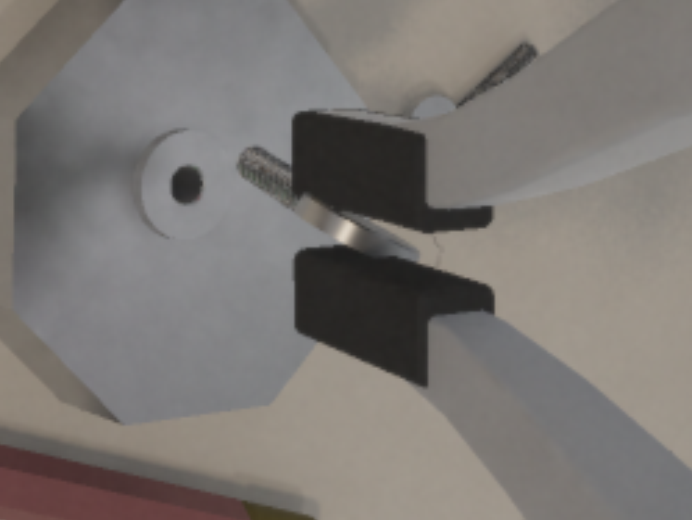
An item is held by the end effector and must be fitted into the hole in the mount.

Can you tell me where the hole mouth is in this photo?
(188, 185)
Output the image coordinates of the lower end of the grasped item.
(251, 161)
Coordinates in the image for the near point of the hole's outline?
(172, 183)
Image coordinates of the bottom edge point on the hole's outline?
(185, 203)
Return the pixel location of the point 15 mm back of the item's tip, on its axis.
(322, 208)
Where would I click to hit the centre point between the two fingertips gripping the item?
(326, 220)
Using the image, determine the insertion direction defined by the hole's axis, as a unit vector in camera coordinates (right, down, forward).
[-0.64, -0.07, 0.77]
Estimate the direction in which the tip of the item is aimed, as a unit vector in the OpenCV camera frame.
[-0.55, -0.31, 0.78]
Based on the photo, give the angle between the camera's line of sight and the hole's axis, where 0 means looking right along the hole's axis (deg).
34
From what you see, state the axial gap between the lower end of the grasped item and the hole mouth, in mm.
11.0
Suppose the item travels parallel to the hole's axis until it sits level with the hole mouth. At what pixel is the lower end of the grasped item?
(195, 153)
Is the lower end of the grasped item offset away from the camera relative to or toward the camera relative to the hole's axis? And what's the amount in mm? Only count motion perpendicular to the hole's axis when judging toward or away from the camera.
0.3 mm away
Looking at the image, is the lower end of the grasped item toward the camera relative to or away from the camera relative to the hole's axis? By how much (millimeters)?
0.3 mm away
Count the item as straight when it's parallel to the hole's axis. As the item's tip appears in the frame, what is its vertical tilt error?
Tip tilted up
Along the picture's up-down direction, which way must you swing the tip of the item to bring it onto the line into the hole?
Downward
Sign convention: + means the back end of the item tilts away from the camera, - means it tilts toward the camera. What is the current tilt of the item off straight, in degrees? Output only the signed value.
-3
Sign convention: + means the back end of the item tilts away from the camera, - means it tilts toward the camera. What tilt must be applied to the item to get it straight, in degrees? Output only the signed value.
+3
